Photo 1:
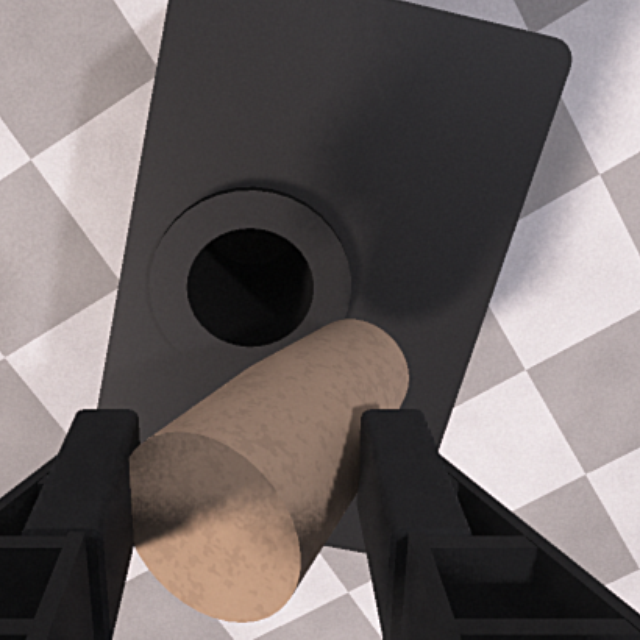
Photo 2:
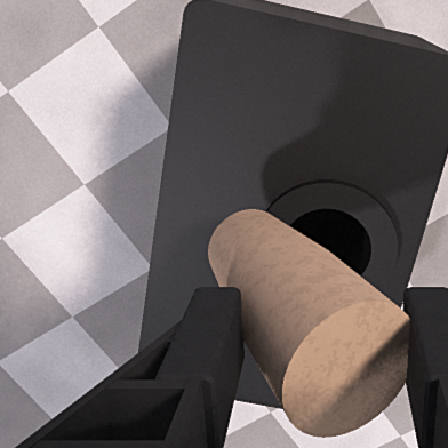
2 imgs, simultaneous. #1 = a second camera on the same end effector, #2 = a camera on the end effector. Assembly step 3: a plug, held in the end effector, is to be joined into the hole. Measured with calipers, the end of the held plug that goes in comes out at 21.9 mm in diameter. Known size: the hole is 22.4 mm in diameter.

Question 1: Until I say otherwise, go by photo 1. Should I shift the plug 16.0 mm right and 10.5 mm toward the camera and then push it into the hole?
Not yet. That move goes the wrong way. Swing the plug's tail end 28° right and 6° away from the camera, pivoting on its leading end. Shift the plug 16.0 mm left and 10.5 mm toward the camera. Then guide it straight in.
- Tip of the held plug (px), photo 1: (356, 370)
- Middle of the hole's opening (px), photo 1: (250, 289)
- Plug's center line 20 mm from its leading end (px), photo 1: (304, 424)
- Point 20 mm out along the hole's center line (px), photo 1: (248, 336)
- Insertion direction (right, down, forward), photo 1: [0.00, -0.32, 0.95]
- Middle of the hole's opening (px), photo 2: (326, 250)
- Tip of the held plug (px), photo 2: (246, 246)
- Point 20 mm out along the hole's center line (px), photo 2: (326, 291)
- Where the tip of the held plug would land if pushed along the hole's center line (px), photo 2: (255, 219)
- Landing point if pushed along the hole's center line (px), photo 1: (346, 332)
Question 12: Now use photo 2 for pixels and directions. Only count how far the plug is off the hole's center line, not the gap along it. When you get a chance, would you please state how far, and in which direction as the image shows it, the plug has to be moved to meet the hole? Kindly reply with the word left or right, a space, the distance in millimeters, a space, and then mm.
right 18.4 mm
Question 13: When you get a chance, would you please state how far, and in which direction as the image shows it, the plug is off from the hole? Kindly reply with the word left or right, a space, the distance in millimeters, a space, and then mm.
left 18.4 mm
